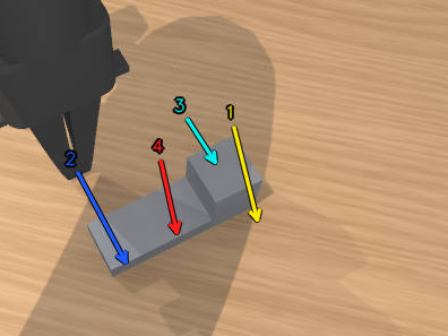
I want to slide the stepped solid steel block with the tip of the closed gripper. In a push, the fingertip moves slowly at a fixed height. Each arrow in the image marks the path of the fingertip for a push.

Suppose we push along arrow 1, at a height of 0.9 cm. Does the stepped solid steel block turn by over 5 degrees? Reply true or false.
true
